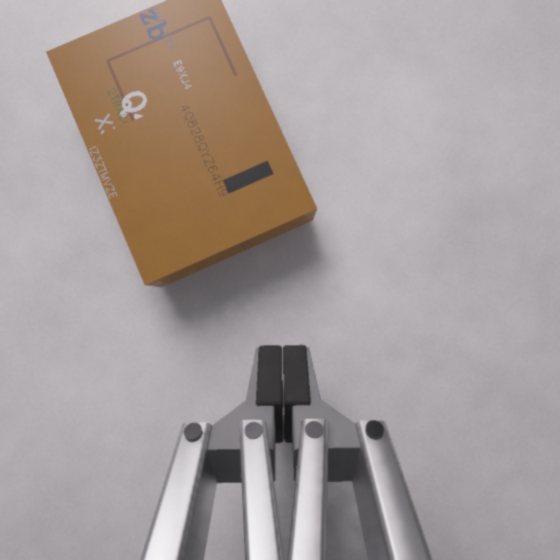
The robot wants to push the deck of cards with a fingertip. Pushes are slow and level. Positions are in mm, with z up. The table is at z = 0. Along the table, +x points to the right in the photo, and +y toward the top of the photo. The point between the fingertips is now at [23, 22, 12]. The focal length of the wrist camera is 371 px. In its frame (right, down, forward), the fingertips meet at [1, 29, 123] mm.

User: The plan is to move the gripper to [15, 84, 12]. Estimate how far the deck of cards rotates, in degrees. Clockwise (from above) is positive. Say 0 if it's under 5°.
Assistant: -12

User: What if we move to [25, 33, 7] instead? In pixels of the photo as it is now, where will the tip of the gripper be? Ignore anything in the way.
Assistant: [287, 332]

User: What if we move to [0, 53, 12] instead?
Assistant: [214, 274]
